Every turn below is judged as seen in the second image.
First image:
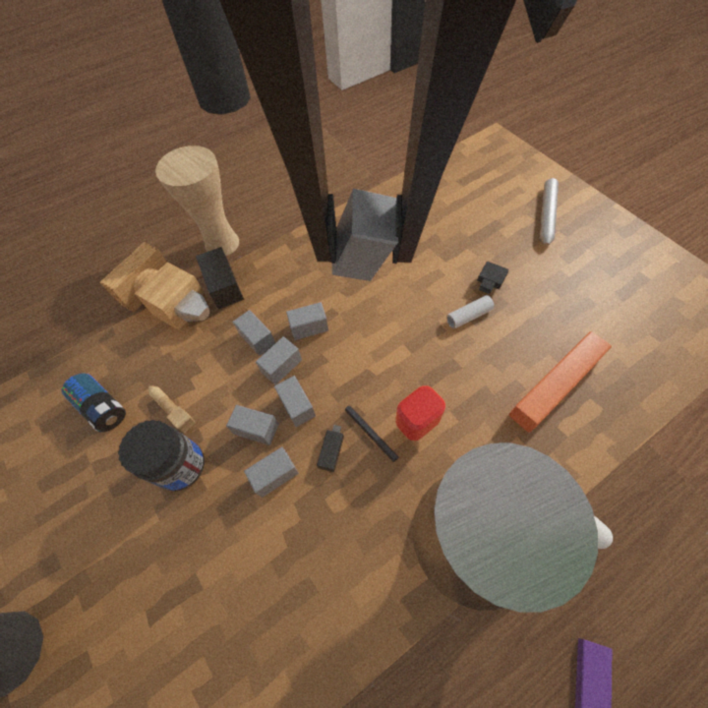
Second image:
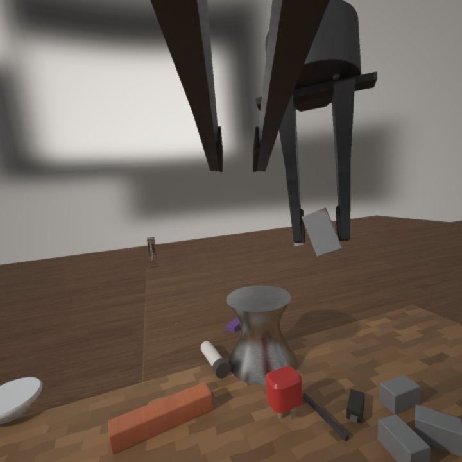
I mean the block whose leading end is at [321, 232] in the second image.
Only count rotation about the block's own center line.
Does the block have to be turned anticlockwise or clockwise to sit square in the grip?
Clockwise
